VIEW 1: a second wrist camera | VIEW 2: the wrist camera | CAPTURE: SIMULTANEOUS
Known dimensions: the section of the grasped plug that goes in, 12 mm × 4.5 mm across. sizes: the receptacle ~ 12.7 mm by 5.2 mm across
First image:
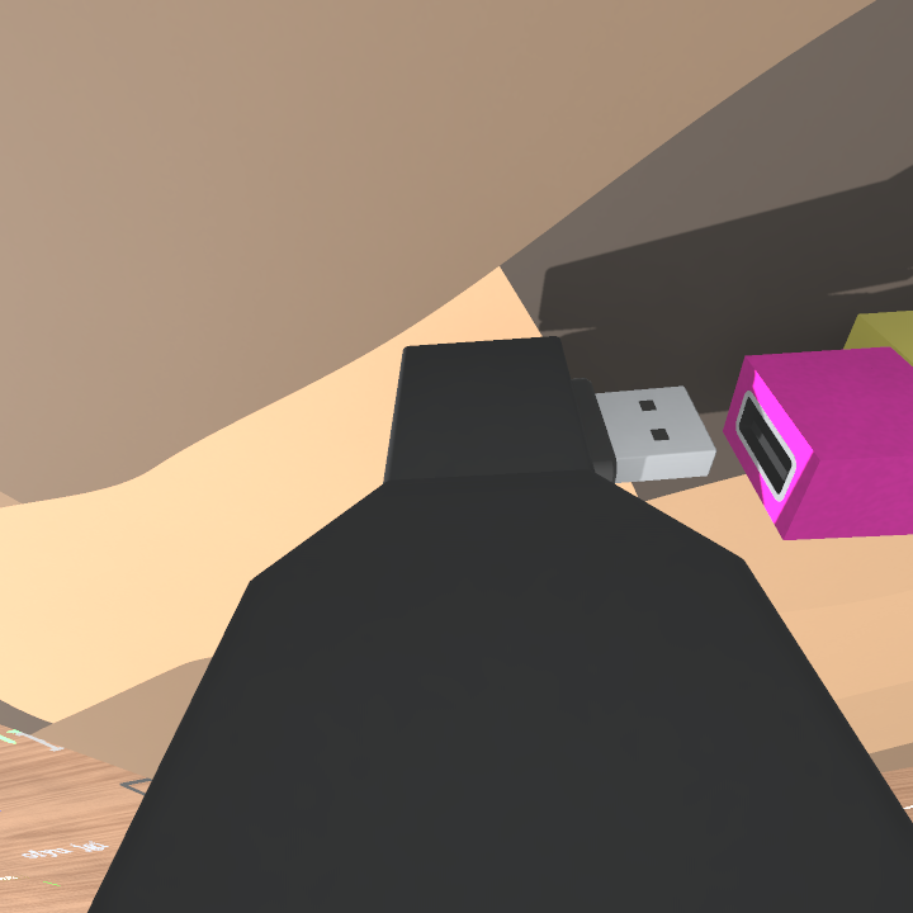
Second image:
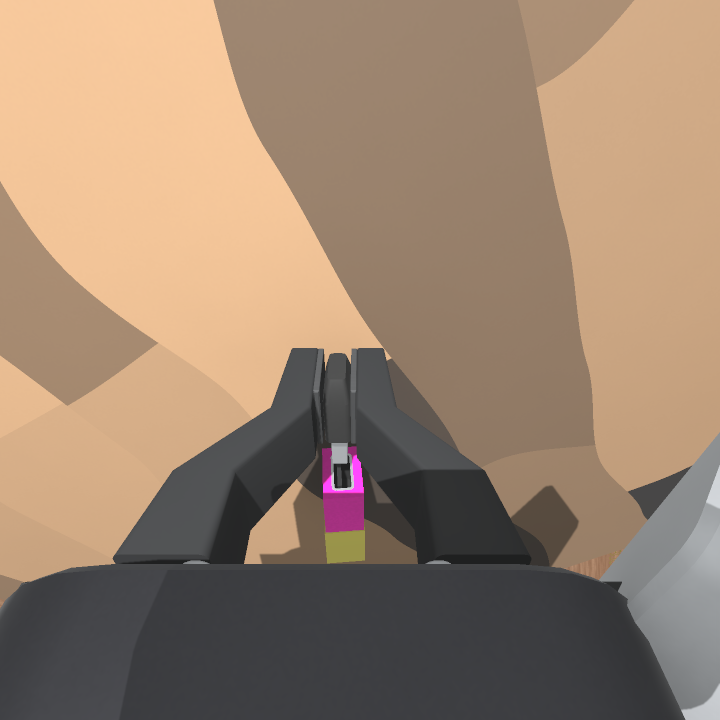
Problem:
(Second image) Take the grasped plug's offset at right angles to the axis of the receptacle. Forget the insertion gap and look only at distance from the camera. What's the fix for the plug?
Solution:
Move it toward the camera.
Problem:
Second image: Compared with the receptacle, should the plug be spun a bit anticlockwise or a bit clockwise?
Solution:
anticlockwise
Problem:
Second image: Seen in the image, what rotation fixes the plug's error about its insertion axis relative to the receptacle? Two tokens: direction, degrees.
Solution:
anticlockwise 5
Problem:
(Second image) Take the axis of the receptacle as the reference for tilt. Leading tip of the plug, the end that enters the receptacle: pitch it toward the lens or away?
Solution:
Toward the lens
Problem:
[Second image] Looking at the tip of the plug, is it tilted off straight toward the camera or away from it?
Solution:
Away
